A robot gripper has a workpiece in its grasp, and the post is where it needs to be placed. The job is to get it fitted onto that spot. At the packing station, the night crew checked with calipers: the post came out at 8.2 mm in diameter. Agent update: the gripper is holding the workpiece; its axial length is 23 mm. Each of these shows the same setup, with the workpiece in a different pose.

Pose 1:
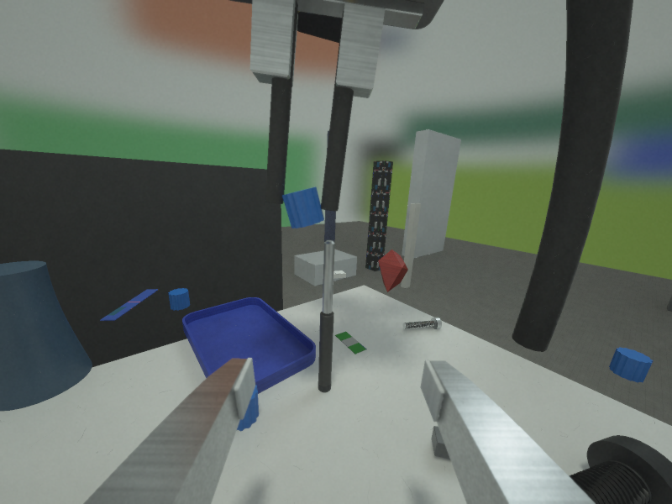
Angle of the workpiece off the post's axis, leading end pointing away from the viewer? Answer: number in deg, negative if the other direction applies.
0
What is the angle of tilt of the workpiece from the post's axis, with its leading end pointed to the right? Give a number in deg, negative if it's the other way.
16
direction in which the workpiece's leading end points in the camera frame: [0.23, 0.93, 0.28]
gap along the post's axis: 13.8 mm

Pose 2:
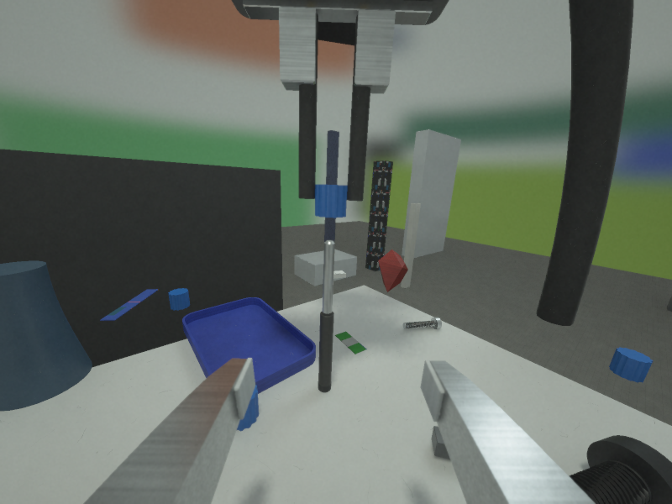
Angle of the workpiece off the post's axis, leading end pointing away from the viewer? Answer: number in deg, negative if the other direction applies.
0
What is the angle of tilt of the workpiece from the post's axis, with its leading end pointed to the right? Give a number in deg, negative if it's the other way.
0
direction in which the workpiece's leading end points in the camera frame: [-0.04, 0.96, 0.27]
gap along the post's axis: 18.0 mm

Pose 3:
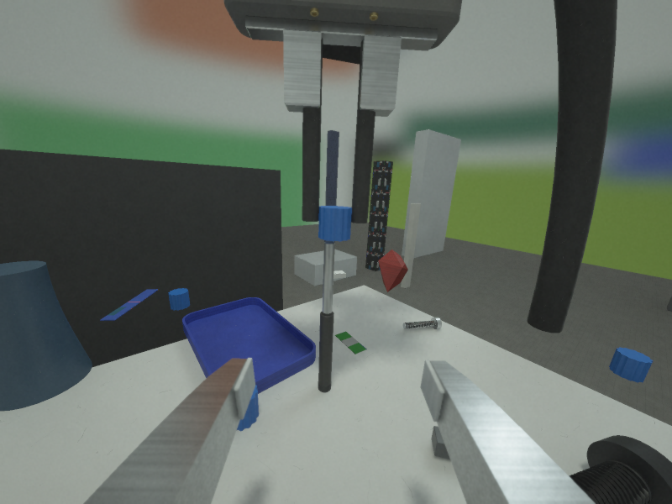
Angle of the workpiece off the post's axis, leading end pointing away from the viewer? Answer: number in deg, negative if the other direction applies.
0
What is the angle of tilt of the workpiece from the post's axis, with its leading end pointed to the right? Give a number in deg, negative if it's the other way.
0
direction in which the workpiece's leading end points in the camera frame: [-0.04, 0.96, 0.27]
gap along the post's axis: 2.2 mm

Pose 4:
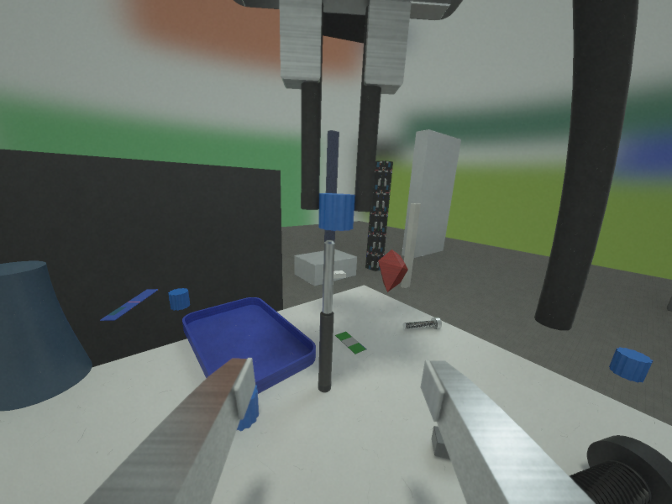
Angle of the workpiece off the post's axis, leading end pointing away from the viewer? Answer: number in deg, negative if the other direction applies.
0
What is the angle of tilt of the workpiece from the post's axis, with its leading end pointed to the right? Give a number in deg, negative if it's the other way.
0
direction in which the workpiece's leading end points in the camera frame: [-0.04, 0.96, 0.27]
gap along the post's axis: 12.0 mm

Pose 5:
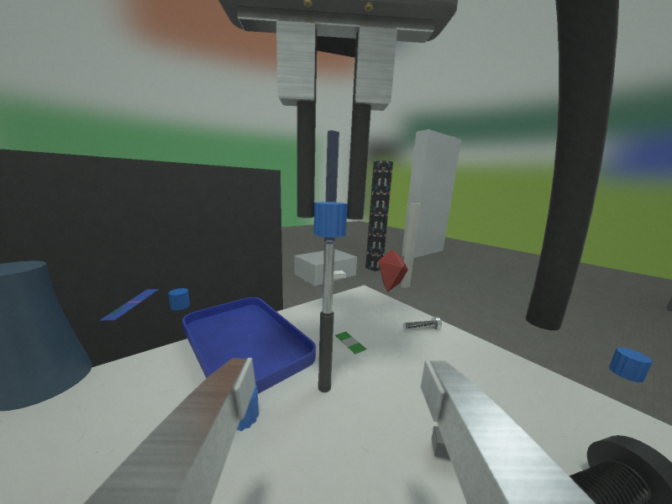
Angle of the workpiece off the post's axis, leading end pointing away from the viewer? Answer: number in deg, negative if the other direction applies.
0
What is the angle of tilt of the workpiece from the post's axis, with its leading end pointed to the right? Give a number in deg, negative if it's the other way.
0
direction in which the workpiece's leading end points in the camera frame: [-0.04, 0.96, 0.27]
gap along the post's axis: 5.2 mm

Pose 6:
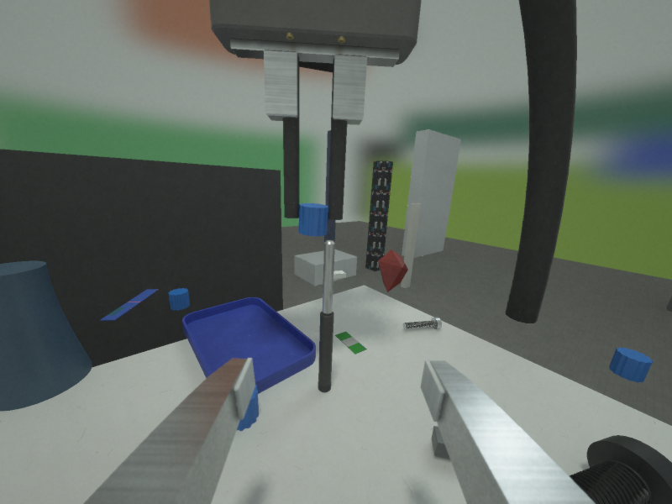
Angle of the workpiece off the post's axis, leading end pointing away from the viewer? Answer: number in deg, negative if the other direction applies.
4
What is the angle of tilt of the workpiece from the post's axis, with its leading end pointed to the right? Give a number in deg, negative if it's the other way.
-2
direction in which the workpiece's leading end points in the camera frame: [-0.08, 0.94, 0.33]
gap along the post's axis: 1.1 mm

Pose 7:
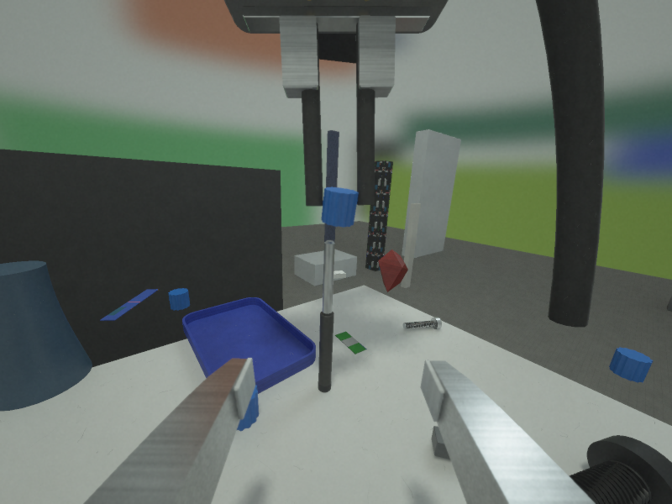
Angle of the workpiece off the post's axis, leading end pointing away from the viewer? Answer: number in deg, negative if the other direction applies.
8
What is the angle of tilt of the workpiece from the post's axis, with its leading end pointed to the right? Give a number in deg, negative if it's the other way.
-5
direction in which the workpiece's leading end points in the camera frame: [-0.12, 0.91, 0.40]
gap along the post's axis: 14.7 mm

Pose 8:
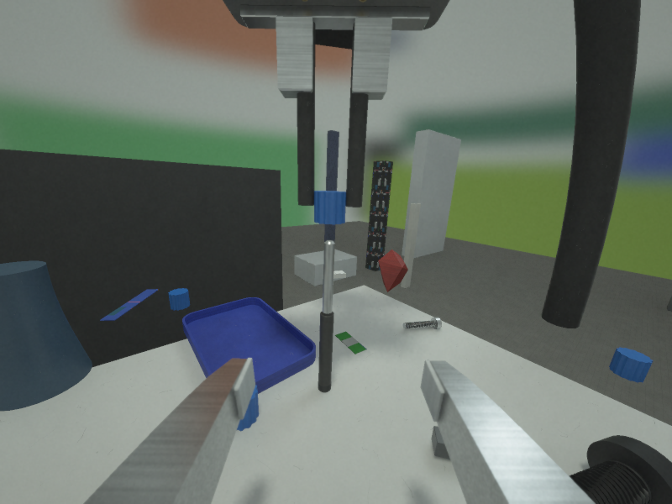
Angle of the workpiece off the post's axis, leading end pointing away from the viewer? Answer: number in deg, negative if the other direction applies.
0
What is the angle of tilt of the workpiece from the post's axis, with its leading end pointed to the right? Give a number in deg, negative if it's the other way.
1
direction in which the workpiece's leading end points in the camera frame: [-0.03, 0.96, 0.28]
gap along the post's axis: 13.2 mm
